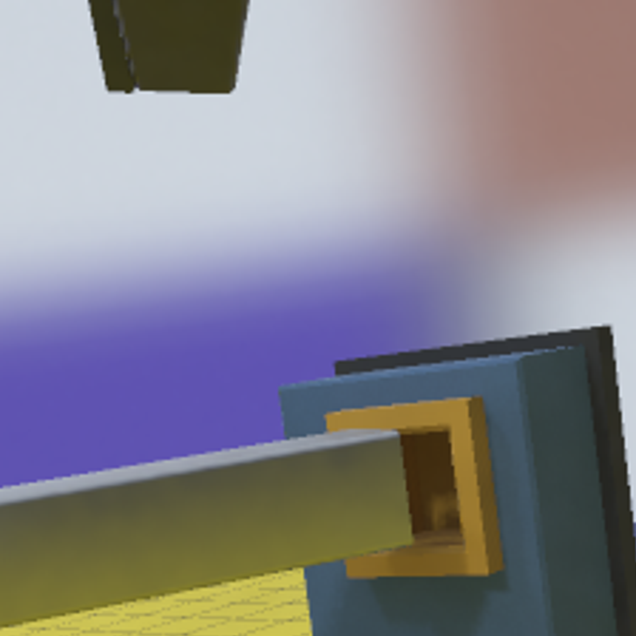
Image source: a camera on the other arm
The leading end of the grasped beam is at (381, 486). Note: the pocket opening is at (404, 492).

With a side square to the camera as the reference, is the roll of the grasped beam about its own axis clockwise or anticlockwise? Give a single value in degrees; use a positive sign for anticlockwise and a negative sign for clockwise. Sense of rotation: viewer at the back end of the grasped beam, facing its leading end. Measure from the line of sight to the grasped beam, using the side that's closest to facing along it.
-7.2
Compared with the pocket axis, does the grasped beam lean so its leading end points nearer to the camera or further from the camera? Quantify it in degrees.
nearer, 29.7 degrees
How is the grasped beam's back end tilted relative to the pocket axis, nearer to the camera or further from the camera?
further
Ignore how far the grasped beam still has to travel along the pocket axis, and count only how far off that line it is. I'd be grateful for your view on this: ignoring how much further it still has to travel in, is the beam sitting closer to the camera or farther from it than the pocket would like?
closer
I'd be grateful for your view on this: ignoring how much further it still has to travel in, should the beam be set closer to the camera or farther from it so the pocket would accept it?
farther
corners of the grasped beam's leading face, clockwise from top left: (350, 428), (399, 430), (413, 547), (365, 537)
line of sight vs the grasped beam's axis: 65.9 degrees
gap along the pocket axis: 7.9 mm
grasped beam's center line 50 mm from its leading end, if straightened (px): (190, 537)
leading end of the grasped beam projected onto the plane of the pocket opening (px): (406, 479)
